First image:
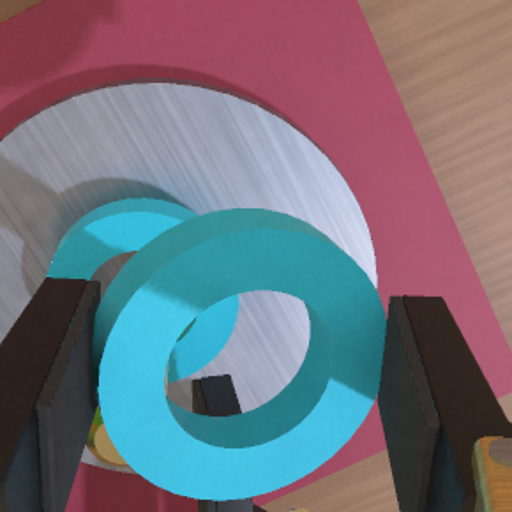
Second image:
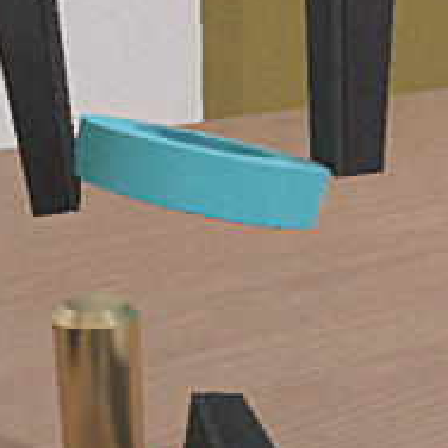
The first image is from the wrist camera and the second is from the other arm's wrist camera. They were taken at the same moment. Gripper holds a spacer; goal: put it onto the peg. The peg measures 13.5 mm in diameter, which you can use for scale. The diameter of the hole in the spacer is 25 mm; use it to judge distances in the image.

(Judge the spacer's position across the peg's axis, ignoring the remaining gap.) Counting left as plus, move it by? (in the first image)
16 mm

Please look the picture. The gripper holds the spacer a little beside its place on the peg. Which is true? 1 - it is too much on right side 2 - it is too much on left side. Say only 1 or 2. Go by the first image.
1

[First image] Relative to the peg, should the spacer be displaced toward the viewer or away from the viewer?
Away from the viewer

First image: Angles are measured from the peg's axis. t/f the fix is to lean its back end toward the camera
false

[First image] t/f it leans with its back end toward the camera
true

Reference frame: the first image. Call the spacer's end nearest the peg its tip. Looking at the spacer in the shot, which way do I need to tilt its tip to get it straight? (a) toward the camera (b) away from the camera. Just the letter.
a

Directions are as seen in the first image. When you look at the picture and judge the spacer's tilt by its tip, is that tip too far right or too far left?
The tip is too far left.

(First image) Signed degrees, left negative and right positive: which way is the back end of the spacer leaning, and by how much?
+15°

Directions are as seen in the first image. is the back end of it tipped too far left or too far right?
right
